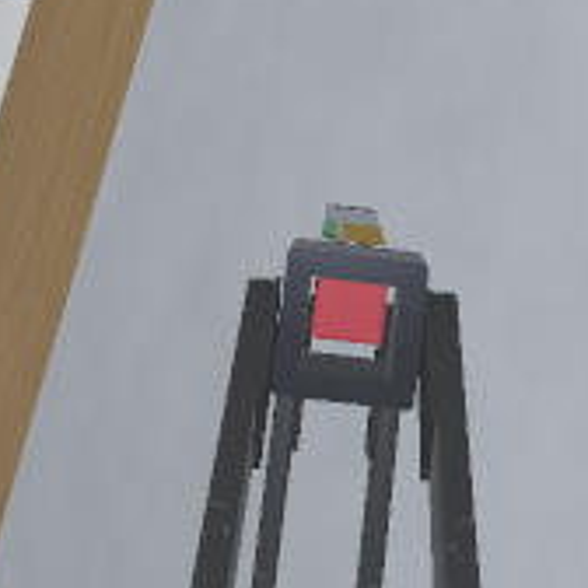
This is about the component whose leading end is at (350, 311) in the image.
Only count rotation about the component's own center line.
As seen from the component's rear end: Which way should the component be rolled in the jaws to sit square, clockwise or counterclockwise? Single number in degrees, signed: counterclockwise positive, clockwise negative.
2
